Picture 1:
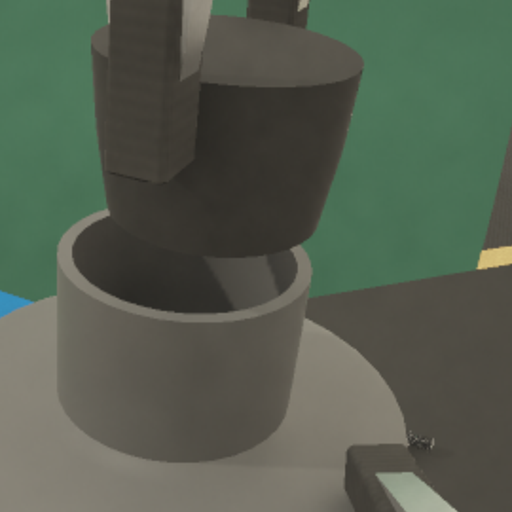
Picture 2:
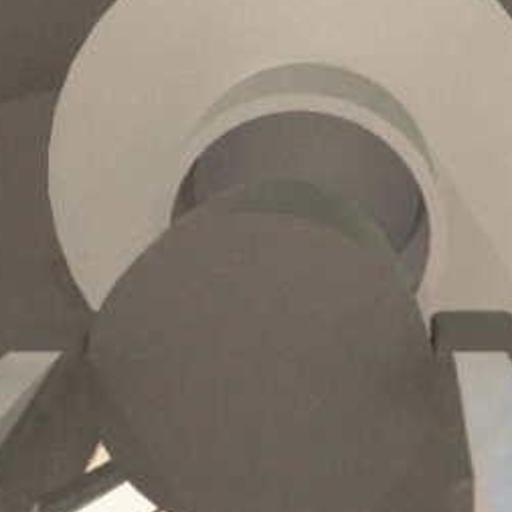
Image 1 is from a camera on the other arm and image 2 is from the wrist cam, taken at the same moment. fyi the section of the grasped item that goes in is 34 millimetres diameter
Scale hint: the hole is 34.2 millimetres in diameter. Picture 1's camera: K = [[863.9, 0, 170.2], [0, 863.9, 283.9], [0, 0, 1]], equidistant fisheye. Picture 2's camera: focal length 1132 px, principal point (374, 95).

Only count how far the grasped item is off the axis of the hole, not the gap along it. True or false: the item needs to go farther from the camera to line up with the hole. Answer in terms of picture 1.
True

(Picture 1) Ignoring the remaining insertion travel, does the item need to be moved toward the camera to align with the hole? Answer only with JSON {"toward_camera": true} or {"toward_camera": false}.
{"toward_camera": false}

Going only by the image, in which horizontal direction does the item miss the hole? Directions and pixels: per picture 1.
Rightward

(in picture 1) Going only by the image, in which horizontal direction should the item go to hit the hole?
Leftward

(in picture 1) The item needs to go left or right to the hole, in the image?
Left
